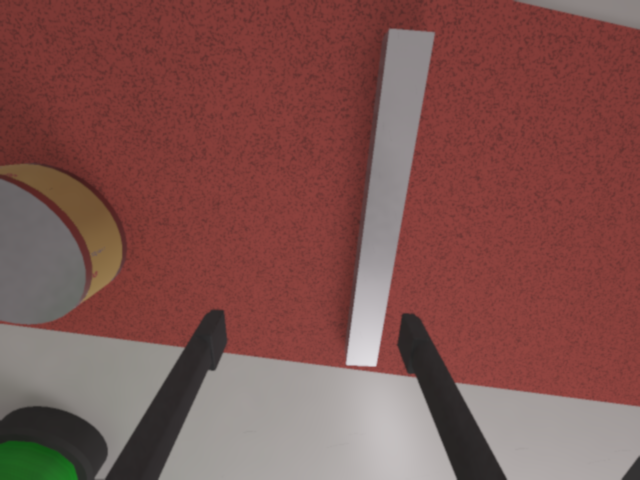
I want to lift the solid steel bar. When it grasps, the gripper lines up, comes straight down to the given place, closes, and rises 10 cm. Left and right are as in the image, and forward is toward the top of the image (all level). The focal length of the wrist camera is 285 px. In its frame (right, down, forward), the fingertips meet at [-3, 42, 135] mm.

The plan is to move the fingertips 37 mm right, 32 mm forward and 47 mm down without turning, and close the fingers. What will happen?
It's held firmly, and lifts cleanly.
